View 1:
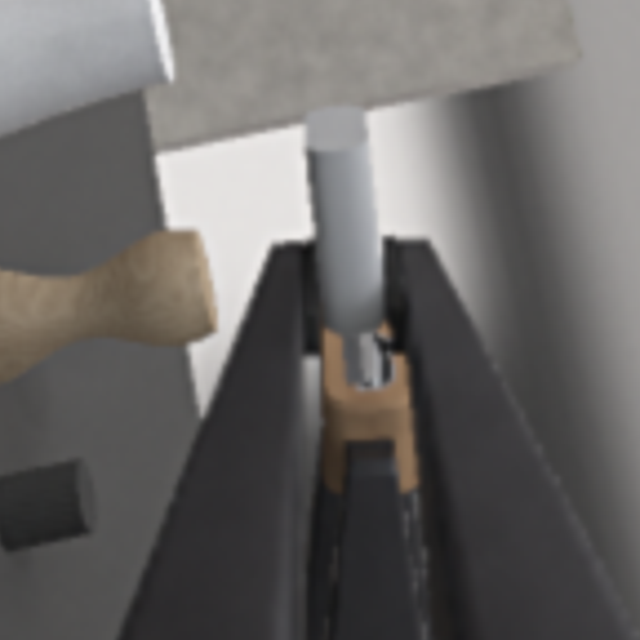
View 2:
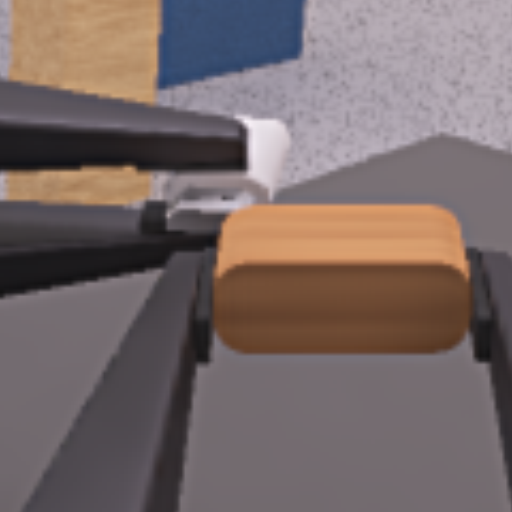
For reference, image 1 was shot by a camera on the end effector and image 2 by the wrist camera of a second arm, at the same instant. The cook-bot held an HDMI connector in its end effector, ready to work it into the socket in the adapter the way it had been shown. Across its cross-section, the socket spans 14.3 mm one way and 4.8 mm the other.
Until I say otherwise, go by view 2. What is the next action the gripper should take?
Swing the HDMI connector's rear end 7° left and 4° towards the camera, pivoting on its tip. Move the HDMI connector 14.7 mm right and 4.5 mm towards the camera. Then push it straight in.
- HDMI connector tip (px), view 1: (360, 360)
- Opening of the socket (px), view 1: (375, 360)
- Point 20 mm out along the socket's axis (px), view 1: (374, 254)
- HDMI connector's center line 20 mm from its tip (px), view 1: (347, 237)
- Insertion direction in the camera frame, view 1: [0.02, 0.92, 0.39]
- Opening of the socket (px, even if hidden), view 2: (294, 240)
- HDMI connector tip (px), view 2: (206, 221)
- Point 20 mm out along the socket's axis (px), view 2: (297, 181)
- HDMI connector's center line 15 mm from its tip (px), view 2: (222, 184)
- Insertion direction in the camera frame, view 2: [0.01, 0.40, -0.91]
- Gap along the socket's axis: 11.1 mm
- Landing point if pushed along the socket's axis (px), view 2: (200, 255)
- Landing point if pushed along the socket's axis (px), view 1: (361, 420)
